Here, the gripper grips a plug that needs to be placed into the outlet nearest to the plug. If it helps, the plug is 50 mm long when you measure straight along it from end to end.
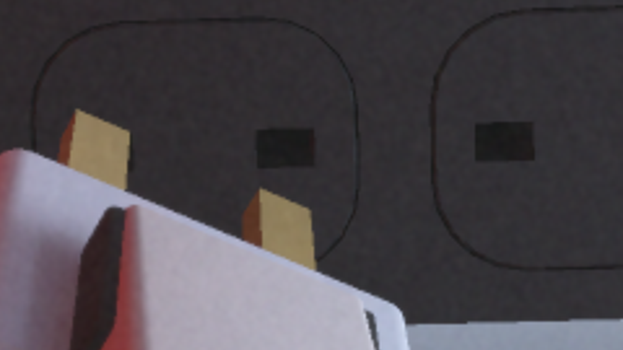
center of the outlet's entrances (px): [194, 150]
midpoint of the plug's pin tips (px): [187, 171]
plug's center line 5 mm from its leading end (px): [186, 197]
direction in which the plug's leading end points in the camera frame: [0.00, -0.51, 0.86]
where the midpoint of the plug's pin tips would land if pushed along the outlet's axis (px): [193, 148]
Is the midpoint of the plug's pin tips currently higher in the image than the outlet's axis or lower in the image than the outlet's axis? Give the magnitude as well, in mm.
0.2 mm higher
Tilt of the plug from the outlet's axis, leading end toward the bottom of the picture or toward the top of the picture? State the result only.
up
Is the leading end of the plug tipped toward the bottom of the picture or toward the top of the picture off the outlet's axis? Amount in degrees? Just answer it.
24° up
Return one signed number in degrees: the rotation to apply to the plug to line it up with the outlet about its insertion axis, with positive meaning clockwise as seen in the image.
-29
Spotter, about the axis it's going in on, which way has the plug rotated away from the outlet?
Clockwise
